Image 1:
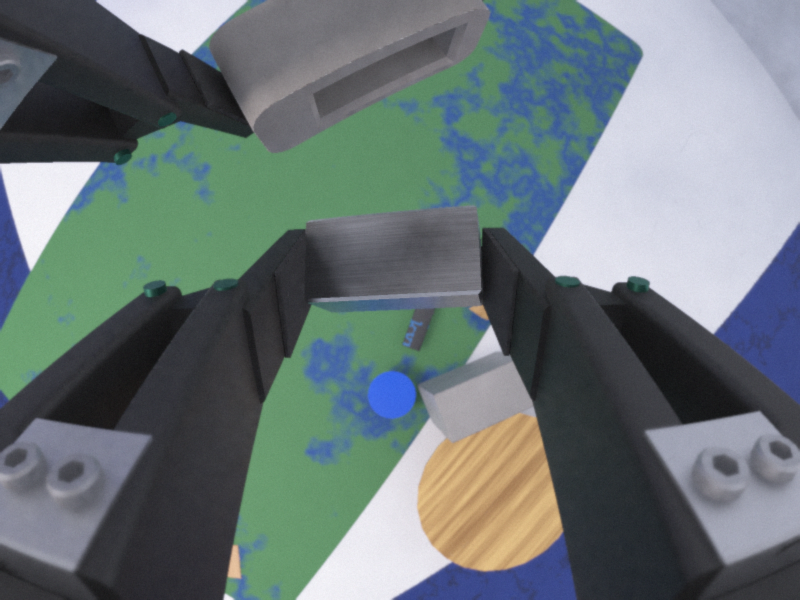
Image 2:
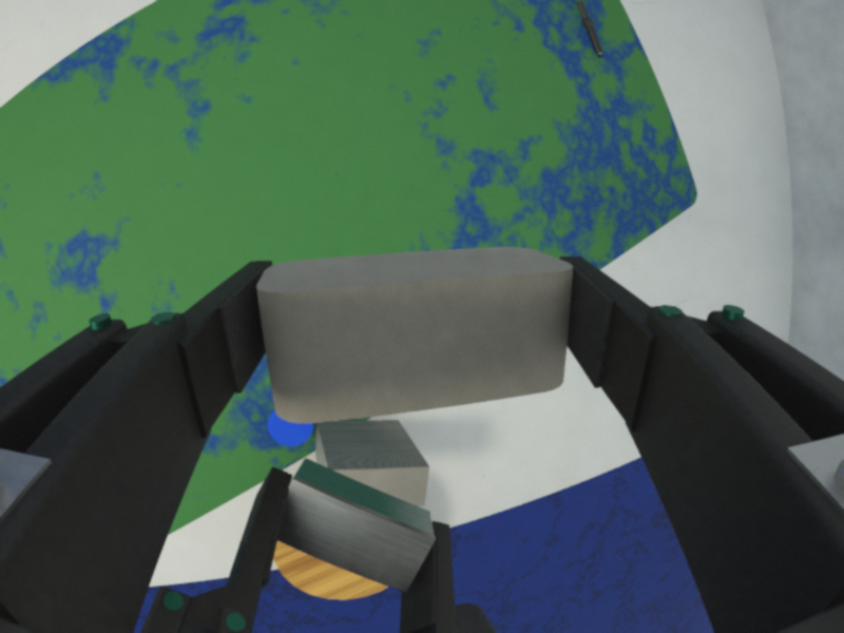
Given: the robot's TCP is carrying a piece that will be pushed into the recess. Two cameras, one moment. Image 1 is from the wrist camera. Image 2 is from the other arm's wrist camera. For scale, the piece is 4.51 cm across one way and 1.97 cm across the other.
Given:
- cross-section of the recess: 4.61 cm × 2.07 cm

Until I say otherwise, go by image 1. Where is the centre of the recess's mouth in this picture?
[389, 75]
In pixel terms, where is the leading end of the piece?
[396, 223]
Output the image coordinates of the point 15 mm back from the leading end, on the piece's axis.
[396, 276]
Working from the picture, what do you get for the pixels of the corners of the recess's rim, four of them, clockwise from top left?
[315, 96], [461, 28], [449, 61], [323, 123]
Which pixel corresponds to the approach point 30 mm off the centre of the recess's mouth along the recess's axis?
[443, 158]
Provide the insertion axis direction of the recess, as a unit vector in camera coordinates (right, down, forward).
[-0.51, -0.86, -0.05]
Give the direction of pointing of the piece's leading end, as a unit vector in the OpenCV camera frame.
[-0.01, -0.98, 0.17]
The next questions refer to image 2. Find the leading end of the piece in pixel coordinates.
[367, 496]
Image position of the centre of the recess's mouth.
[433, 374]
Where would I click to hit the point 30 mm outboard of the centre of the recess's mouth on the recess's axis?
[434, 464]
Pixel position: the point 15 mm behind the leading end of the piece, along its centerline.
[348, 534]
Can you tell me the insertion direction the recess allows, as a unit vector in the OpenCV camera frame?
[-0.02, -0.95, -0.31]
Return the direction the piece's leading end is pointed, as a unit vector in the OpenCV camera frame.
[0.42, -0.91, 0.02]
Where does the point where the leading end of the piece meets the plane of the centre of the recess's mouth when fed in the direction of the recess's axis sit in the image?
[355, 381]
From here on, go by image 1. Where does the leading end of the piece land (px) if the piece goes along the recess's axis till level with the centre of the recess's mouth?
[326, 108]
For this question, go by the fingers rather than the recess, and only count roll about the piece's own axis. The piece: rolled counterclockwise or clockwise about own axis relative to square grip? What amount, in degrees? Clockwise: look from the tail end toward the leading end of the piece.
12.8° counterclockwise
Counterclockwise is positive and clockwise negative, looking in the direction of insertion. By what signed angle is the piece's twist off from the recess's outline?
+12.8°
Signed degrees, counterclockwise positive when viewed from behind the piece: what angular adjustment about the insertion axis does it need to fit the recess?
-12.8
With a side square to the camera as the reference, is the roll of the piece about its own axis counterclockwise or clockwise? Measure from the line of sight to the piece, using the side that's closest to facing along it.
counterclockwise
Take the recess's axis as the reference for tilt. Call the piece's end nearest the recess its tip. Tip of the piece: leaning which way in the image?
Right
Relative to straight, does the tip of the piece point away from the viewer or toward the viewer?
away
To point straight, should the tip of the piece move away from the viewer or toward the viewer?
toward
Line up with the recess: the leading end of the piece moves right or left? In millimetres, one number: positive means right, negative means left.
20.6
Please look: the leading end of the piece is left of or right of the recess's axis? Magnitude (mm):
20.6 mm left
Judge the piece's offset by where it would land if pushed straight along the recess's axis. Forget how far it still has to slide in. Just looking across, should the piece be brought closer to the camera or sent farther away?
farther away
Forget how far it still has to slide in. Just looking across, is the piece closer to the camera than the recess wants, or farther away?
closer
